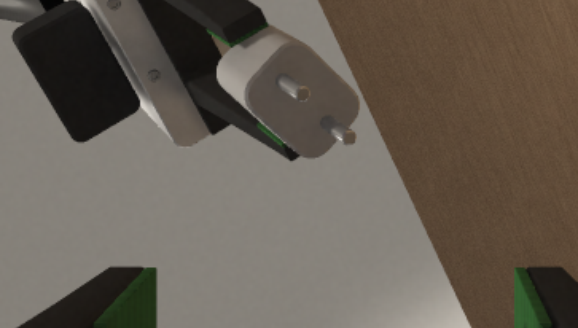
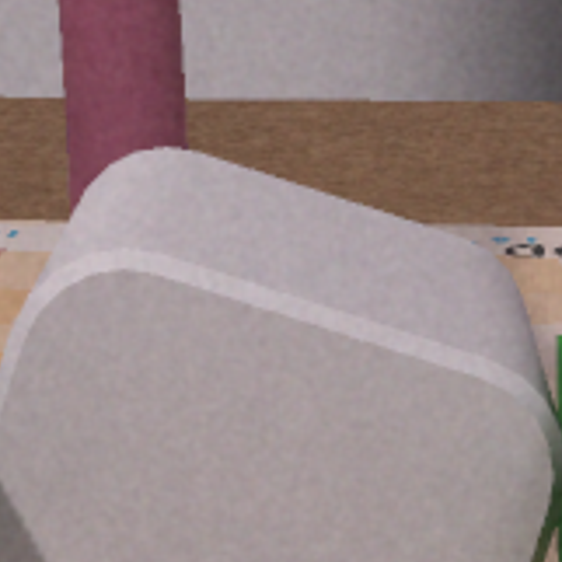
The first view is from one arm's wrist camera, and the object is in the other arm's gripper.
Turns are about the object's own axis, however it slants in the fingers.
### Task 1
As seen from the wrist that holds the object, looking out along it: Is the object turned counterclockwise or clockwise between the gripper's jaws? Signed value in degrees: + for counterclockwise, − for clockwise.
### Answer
-18

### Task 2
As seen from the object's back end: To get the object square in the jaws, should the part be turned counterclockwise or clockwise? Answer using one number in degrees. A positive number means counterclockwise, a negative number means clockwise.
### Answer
18
